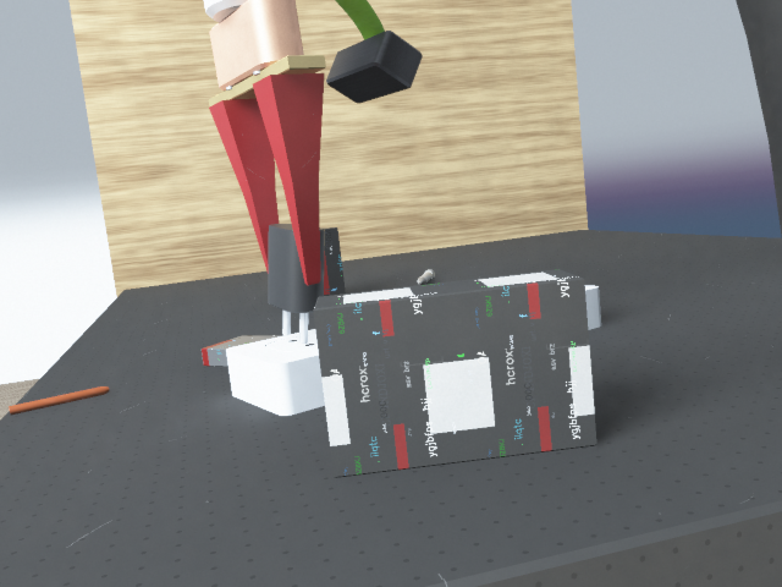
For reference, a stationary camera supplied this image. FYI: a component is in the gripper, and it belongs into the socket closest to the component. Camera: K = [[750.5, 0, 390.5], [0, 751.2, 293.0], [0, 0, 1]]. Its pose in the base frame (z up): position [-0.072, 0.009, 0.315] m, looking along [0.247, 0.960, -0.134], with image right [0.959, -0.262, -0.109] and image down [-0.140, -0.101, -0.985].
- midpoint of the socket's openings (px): (301, 342)
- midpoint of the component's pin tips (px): (294, 338)
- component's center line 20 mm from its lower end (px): (295, 301)
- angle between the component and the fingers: 11°
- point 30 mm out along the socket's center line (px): (293, 285)
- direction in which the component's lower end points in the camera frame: [-0.04, 0.98, 0.19]
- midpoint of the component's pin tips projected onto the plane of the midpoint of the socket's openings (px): (295, 341)
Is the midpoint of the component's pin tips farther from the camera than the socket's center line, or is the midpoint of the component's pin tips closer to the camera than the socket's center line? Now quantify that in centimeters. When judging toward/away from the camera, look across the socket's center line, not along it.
Can't tell exactly from this view: somewhere between 0.30 cm closer and 1.20 cm farther. I'd look again from closer, or from another side.
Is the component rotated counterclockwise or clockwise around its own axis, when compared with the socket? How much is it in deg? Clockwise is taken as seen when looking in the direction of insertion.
0°
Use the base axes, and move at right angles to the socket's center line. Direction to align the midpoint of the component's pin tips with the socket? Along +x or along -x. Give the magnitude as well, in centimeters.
0.23 cm +x
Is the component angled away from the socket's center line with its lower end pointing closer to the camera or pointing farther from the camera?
farther
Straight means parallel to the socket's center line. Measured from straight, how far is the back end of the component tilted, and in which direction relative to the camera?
4°, toward the camera
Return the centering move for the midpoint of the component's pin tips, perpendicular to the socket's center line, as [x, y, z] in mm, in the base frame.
[2.3, -5.0, 0.0]
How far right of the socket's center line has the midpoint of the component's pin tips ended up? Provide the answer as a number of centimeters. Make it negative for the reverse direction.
-0.29
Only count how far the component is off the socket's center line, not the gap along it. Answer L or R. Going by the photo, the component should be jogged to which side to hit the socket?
R
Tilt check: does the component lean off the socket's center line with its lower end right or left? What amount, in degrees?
8° left
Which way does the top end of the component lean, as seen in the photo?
Right
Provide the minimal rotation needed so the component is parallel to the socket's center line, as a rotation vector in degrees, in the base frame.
[-5, -7, 0]
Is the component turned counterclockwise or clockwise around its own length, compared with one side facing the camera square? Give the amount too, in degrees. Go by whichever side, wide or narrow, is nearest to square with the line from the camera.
28° counterclockwise
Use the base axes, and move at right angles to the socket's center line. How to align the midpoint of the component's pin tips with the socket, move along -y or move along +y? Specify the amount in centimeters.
Hard to tell from this view: probably between 1.50 cm -y and 0.30 cm -y. A closer look or another angle would help.
